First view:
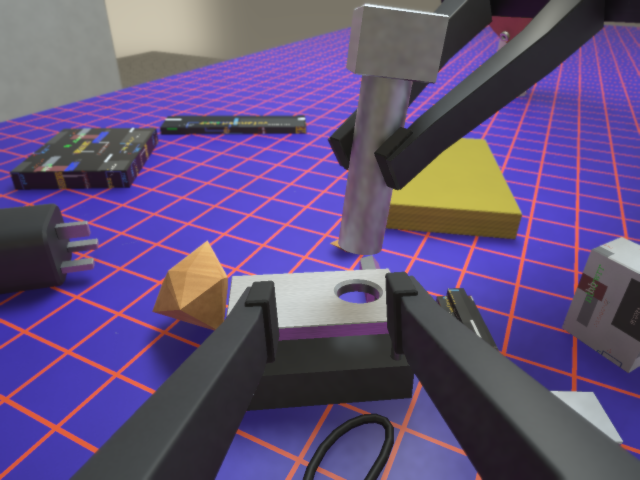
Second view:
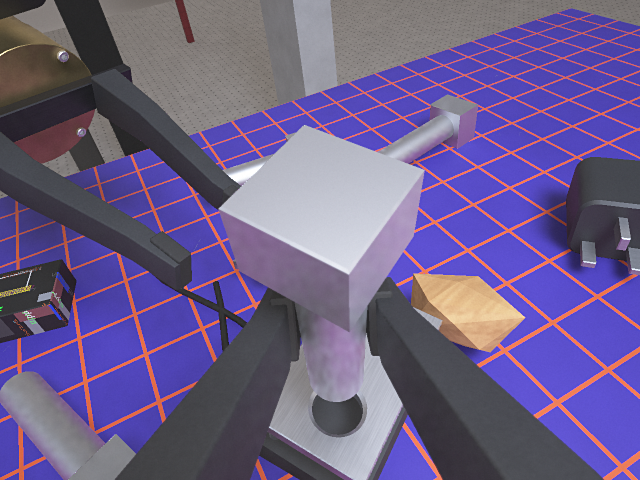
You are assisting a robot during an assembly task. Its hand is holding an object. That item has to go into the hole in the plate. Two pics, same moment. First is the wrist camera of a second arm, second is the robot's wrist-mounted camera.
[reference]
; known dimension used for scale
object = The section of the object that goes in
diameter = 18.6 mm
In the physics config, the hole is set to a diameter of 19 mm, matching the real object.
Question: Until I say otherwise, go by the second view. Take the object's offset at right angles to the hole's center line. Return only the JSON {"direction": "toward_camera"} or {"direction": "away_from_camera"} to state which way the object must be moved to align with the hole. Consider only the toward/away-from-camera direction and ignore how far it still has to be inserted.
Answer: {"direction": "toward_camera"}
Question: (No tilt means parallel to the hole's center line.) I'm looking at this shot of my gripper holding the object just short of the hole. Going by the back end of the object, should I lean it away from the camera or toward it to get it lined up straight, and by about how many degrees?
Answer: Away from the camera, 6°
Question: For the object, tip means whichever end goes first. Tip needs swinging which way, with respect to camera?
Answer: Toward the camera.
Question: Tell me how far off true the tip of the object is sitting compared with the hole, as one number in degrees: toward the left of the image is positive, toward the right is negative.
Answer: -3°
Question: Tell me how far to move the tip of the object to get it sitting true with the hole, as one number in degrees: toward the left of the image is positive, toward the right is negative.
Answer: 3°
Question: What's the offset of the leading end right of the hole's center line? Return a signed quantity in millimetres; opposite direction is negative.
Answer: -1.7
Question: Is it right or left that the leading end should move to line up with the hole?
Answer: Right
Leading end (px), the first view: x=359, y=245
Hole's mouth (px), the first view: x=358, y=290
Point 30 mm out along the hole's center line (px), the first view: x=360, y=227
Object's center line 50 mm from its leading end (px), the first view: x=379, y=125
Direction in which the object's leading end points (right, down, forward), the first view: [-0.11, 0.91, 0.39]
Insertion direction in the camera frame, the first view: [0.00, 0.92, 0.39]
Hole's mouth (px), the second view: x=337, y=407
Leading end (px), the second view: x=336, y=374
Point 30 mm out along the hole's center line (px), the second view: x=341, y=368
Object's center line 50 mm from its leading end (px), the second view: x=330, y=296
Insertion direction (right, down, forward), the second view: [-0.02, 0.69, 0.73]
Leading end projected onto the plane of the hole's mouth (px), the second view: x=333, y=403
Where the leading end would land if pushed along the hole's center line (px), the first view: x=358, y=292
